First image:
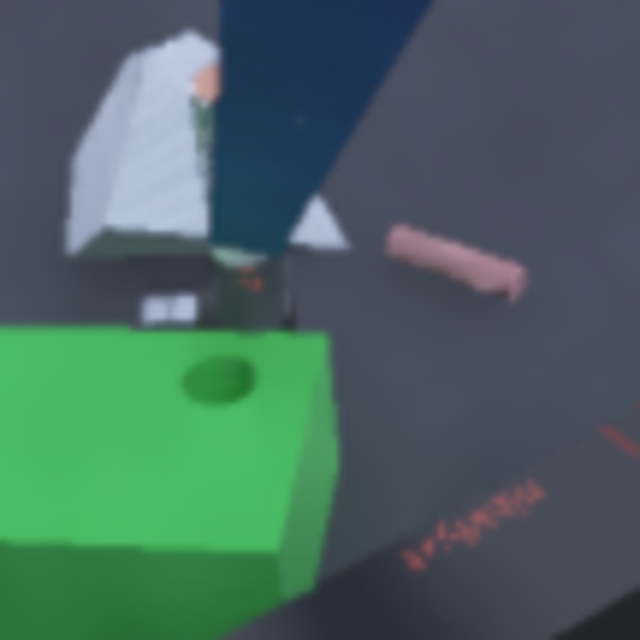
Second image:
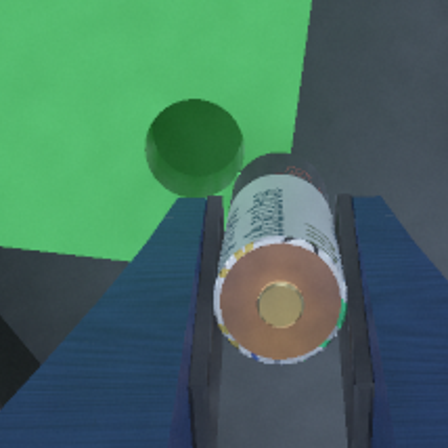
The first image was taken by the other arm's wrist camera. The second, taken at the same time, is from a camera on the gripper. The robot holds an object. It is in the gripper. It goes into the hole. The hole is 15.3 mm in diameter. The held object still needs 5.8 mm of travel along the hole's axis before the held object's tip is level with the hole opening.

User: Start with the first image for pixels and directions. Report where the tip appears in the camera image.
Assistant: [253, 312]

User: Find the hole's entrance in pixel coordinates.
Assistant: [219, 380]

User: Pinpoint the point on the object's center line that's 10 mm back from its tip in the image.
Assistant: [249, 270]

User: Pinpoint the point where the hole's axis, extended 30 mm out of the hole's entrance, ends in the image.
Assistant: [200, 247]

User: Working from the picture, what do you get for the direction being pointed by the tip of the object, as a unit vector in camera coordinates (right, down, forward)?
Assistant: [0.09, 0.59, 0.80]

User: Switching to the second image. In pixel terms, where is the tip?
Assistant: [279, 198]

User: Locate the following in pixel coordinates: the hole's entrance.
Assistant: [194, 149]

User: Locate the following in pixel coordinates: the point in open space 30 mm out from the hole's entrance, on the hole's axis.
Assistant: [188, 184]

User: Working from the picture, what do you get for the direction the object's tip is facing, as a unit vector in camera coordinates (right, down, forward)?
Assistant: [-0.02, -0.29, 0.96]

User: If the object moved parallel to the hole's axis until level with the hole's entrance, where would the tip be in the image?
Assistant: [277, 191]

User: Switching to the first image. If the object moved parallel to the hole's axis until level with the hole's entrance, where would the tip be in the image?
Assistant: [256, 336]

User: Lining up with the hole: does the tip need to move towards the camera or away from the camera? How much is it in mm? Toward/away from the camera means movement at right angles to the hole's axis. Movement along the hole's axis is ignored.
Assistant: 11.7 mm towards

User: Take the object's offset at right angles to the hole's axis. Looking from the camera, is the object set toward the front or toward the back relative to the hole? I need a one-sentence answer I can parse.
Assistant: It is set toward the back.
